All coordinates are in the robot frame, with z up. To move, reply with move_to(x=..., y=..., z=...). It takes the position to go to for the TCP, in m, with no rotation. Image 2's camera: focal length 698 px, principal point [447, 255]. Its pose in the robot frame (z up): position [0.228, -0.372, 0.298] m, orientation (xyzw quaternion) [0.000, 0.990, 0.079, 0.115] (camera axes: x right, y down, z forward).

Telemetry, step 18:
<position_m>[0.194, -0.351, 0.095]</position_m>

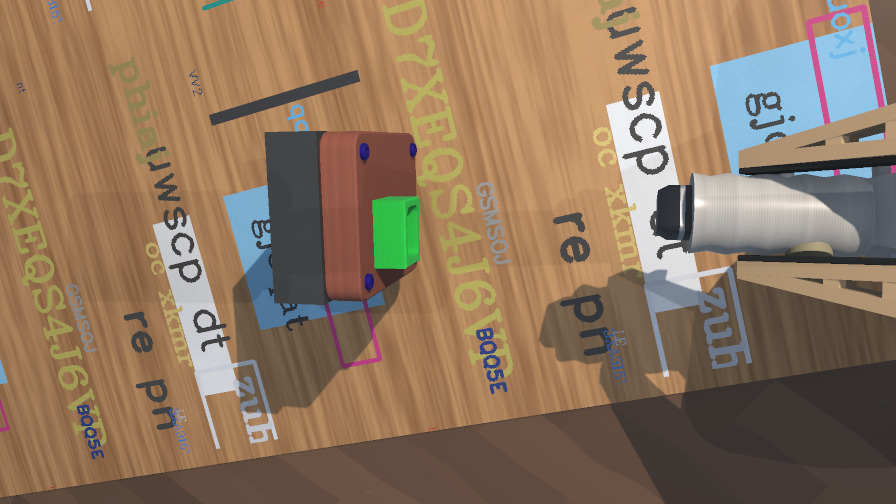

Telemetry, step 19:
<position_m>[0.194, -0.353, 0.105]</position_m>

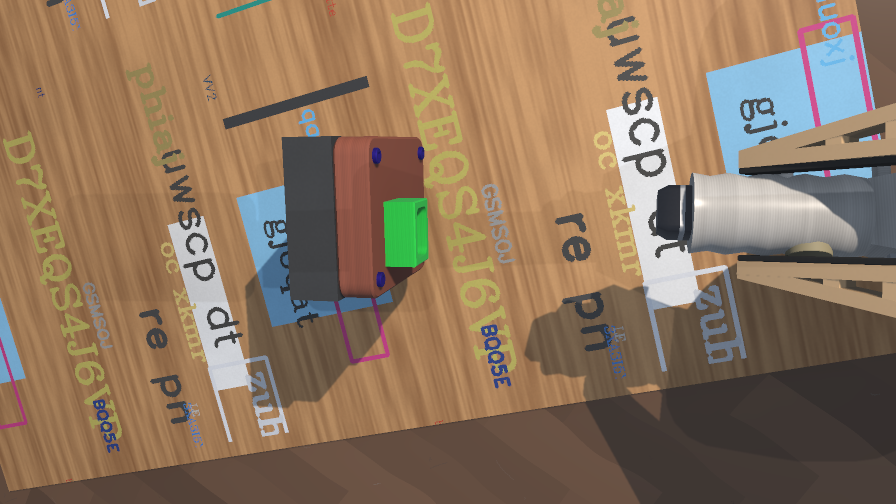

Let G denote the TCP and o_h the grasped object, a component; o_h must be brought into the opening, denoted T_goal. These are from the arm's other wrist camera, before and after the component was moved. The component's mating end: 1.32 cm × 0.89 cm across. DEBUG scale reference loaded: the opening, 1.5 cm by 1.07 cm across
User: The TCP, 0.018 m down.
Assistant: move_to(x=0.194, y=-0.353, z=0.087)
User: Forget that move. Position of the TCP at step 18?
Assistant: [0.194, -0.351, 0.095]
